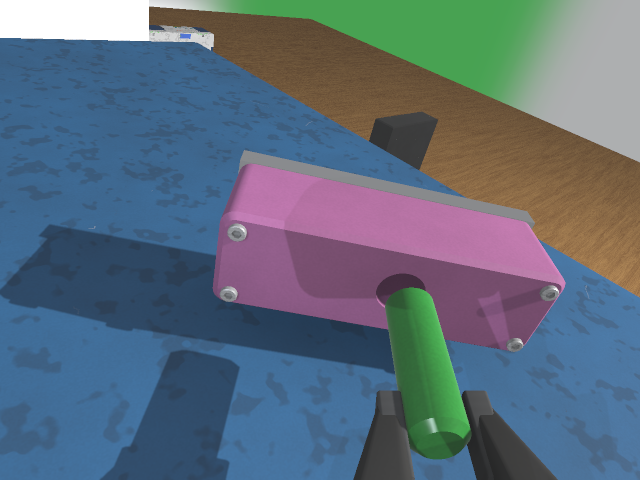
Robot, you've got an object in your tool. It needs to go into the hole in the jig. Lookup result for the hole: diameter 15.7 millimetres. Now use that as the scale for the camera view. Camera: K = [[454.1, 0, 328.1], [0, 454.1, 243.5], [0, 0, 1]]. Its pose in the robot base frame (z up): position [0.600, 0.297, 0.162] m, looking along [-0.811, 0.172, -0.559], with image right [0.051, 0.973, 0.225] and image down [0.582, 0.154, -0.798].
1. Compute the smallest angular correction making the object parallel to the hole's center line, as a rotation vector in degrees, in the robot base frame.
[0, 2, 0]
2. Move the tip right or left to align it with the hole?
Left
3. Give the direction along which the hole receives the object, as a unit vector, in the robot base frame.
[-1.00, 0.06, 0.00]
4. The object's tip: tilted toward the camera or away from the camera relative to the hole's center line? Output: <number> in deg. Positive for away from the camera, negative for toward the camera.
1
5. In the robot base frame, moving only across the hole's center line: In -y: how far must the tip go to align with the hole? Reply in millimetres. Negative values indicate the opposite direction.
-0.1
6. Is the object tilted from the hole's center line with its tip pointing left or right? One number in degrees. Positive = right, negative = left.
-1
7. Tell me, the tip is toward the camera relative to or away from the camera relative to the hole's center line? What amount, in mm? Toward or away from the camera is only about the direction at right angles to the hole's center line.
Toward, 3.8 mm
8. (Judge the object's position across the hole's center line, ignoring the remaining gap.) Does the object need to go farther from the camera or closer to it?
Farther from the camera, by 3.8 mm.
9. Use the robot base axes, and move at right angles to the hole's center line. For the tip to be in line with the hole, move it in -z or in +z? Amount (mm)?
-z, 4.2 mm
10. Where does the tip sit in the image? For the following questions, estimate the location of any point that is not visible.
[408, 301]
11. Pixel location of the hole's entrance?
[400, 292]
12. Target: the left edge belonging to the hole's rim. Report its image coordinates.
[376, 297]
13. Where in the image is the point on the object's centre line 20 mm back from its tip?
[419, 352]
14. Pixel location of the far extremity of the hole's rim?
[404, 310]
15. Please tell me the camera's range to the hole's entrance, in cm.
14.6 cm
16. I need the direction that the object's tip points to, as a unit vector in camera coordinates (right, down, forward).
[0.00, -0.55, 0.83]
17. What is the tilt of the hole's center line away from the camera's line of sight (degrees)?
42°
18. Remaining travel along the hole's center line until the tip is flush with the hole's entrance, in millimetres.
8.7 mm
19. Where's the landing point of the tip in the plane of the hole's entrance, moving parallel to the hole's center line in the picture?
[404, 282]
